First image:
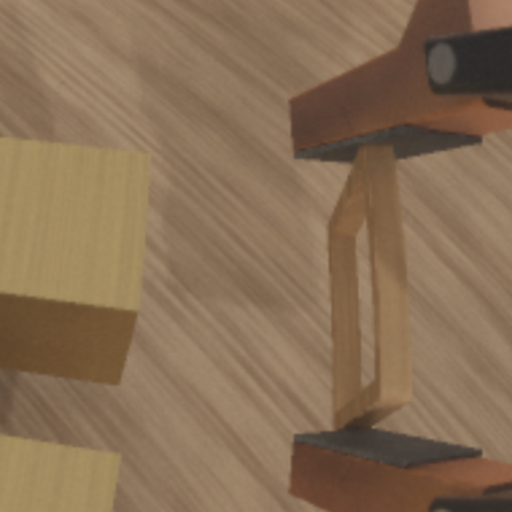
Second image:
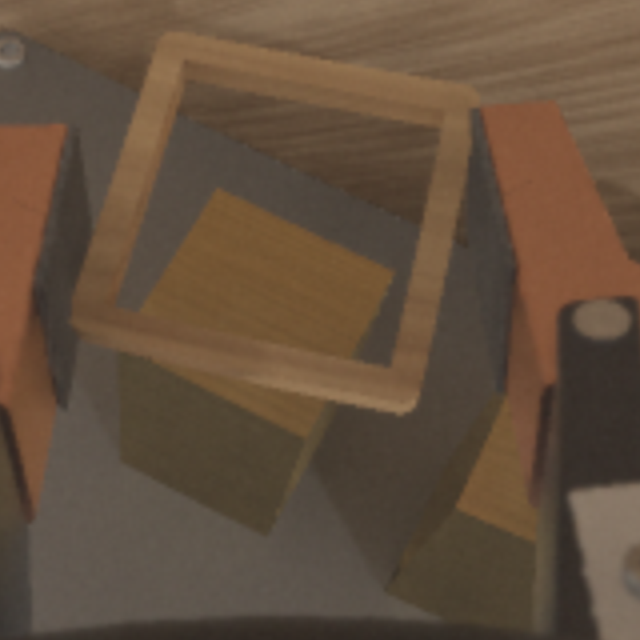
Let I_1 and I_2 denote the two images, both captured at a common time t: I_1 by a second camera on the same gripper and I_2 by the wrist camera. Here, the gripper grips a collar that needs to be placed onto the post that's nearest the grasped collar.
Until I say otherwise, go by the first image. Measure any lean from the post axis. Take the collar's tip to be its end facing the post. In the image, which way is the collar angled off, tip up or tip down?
Tip down
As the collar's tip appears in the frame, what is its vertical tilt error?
Tip tilted down
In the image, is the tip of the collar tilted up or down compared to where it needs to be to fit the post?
down
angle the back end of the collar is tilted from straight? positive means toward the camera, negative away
+5.0°
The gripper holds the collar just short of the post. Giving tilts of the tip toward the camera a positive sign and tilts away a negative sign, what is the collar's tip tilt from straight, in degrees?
-5.0°
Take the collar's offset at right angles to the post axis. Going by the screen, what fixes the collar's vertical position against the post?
Bring it lower
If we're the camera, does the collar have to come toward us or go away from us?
away from us
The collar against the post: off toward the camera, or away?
toward the camera
